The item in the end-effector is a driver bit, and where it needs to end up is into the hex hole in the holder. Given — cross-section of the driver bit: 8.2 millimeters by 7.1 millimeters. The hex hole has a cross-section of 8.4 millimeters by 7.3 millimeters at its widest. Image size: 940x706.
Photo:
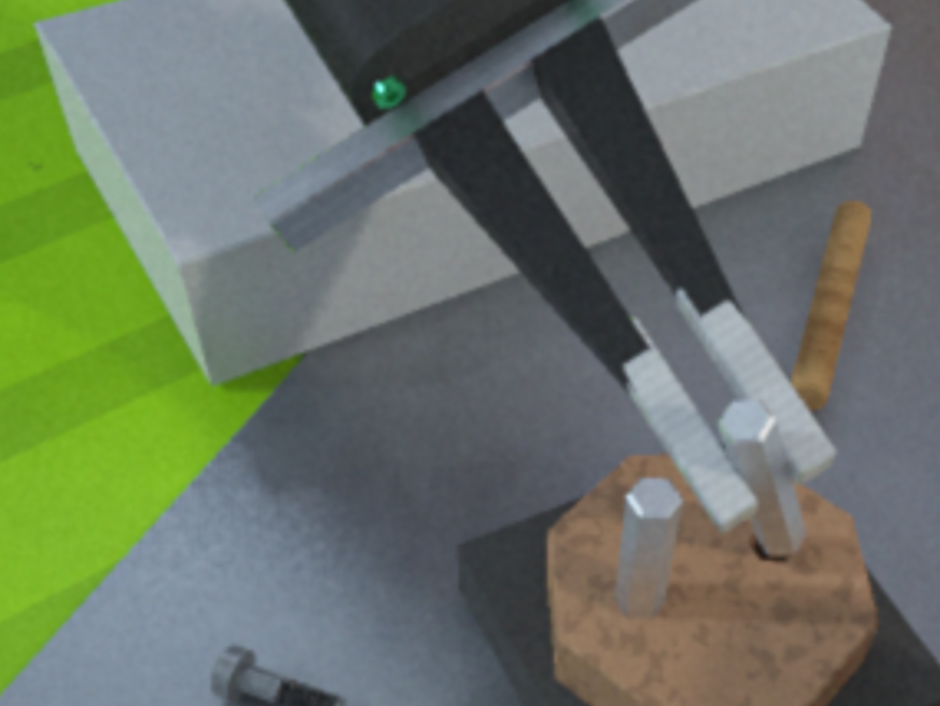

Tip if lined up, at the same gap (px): [776, 529]
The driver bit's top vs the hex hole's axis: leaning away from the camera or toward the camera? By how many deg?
Toward, 14°
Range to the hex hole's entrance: 22.3 cm
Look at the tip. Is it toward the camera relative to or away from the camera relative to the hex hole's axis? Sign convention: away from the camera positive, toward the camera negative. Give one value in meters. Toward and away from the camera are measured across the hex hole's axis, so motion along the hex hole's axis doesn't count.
-0.0013
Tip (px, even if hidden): [782, 537]
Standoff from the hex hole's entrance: 0.0041 m
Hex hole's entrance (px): [772, 543]
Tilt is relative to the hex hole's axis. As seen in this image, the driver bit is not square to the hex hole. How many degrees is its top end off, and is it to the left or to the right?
15 degrees, to the left
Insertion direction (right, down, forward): [-0.06, 0.55, 0.83]
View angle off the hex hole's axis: 37°
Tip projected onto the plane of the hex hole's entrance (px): [777, 551]
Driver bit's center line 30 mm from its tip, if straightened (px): [817, 417]
